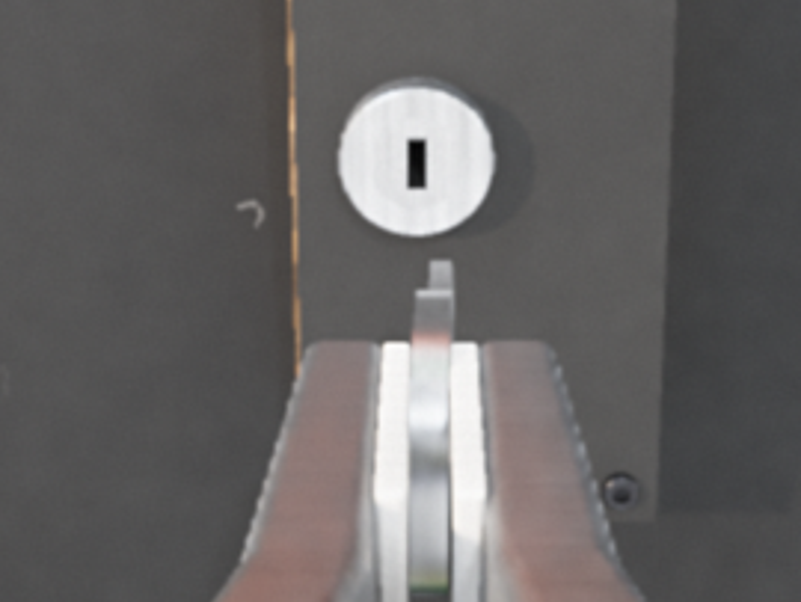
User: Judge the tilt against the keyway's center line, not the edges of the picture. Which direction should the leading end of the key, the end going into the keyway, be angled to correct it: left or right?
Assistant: left
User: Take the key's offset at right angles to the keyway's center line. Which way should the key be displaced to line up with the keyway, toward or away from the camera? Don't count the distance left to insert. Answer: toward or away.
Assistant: toward
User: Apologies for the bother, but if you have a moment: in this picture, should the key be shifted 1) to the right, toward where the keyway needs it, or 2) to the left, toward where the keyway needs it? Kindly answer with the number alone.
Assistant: 2
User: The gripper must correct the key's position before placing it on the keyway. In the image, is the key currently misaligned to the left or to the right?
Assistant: To the right
